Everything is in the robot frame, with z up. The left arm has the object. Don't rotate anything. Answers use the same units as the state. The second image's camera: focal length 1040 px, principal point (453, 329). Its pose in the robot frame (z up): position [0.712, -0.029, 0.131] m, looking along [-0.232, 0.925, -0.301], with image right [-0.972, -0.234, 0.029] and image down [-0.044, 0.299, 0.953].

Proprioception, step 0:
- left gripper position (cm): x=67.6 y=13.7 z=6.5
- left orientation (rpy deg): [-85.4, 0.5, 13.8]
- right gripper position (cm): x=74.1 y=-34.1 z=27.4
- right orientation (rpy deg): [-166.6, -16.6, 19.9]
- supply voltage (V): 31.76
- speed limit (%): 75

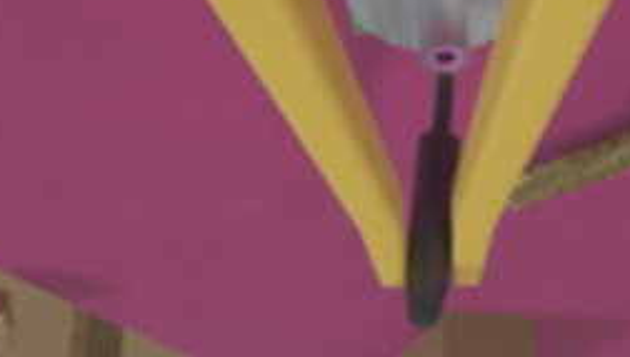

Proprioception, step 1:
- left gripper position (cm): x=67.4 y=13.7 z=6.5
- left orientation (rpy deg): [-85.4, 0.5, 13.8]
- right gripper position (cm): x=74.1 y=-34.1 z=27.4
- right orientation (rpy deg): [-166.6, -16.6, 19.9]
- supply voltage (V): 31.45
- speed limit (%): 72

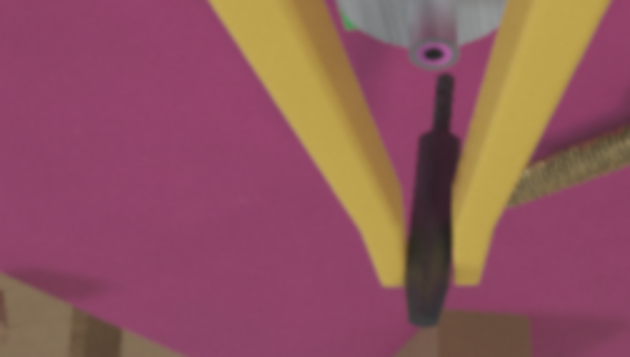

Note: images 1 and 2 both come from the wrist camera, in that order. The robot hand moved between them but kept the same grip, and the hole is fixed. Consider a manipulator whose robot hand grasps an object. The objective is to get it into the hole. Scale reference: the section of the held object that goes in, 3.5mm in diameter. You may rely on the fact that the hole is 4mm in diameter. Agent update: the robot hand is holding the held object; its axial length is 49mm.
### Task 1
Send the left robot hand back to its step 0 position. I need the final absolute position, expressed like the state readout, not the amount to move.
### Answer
x=67.6 y=13.7 z=6.5

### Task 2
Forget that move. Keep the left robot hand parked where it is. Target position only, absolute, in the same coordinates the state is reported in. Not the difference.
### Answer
x=67.4 y=13.7 z=6.5
